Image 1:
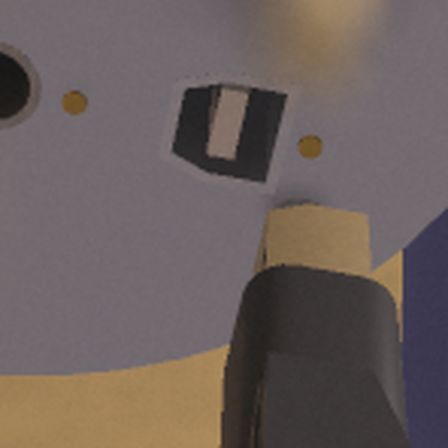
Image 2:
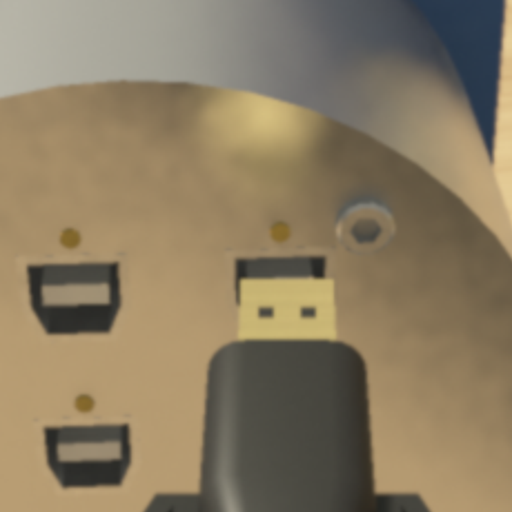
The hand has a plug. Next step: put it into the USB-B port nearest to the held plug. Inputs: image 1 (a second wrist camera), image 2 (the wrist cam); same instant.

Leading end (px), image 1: (307, 248)
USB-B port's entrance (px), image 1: (227, 130)
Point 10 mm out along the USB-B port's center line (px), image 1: (222, 201)
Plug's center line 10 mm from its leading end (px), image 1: (308, 325)
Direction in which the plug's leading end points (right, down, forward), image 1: [0.00, -0.57, 0.82]
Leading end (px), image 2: (287, 313)
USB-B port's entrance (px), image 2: (280, 292)
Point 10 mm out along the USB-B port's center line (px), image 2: (286, 348)
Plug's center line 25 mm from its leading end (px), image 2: (287, 488)
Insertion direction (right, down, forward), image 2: [-0.06, -0.57, 0.82]
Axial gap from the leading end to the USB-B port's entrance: 14 mm
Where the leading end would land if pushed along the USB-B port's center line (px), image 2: (277, 233)
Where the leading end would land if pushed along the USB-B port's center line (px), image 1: (308, 142)

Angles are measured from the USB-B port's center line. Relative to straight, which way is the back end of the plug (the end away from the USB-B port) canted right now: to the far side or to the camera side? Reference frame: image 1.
Camera side

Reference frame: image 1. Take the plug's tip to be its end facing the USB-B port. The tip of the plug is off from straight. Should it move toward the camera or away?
toward

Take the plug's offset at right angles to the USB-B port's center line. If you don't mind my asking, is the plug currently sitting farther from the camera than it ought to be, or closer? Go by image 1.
farther

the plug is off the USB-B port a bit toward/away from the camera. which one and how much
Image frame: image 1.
away, 1 mm

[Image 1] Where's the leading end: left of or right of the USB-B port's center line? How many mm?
Right, 7 mm
